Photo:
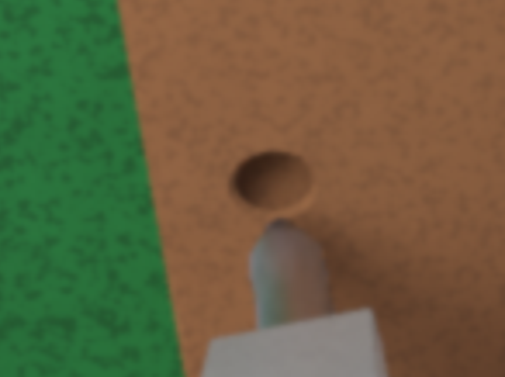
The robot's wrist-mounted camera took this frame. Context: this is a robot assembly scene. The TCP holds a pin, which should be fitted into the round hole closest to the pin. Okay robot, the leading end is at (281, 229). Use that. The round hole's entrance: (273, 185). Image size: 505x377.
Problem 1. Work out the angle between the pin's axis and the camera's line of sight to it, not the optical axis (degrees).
43
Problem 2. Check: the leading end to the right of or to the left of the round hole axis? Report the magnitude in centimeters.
0.04 cm right
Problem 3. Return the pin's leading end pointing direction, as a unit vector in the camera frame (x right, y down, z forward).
[-0.08, -0.62, 0.78]
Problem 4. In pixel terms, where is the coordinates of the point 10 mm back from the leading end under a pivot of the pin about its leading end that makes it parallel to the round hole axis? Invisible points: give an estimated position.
(284, 316)
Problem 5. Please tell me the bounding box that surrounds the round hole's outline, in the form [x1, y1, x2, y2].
[234, 156, 313, 214]
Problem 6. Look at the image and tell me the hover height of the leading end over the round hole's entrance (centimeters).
0.26
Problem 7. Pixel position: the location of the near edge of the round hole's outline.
(272, 156)
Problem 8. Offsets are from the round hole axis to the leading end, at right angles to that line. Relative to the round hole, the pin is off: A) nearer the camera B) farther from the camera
B
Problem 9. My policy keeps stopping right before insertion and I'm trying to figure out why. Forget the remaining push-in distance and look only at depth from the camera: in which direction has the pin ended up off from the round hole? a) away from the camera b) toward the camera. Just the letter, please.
a
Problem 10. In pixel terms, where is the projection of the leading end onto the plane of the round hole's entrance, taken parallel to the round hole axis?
(280, 208)
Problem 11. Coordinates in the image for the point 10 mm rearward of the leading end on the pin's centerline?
(295, 315)
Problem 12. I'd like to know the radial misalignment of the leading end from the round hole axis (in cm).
0.26
